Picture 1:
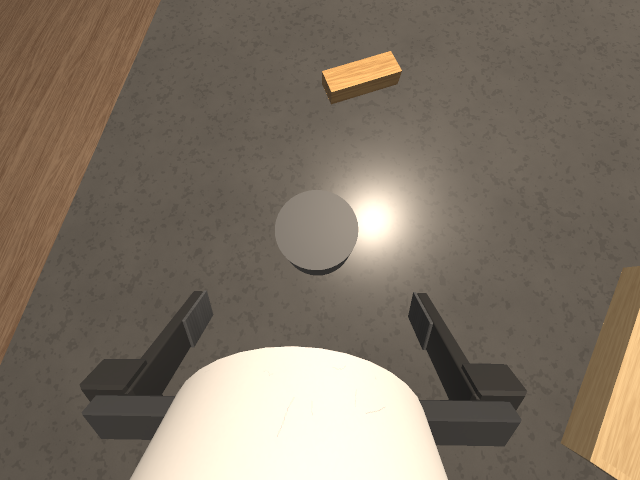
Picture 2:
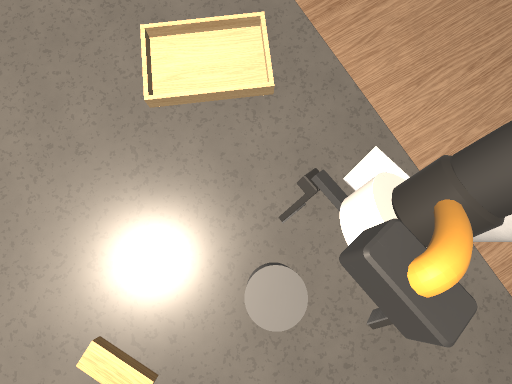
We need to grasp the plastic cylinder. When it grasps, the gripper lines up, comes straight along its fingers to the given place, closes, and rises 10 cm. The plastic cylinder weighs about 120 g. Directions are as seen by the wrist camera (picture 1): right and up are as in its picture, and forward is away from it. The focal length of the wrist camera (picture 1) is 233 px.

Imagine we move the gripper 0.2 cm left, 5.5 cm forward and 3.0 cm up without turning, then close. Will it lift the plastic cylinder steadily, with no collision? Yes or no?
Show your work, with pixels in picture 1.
Open fingertips: (240, 244) and (380, 245)
Their height above the table: 3.5 cm
Way in: clear.
The fingers overlap it by 1.6 cm from their tips.
Width at the pads: 6.2 cm
Once gripped, the pads press on it about 10° from head-on.
Weight: about 120 g
Center of mass: (317, 235)
The pads can hold that.
Answer: Yes
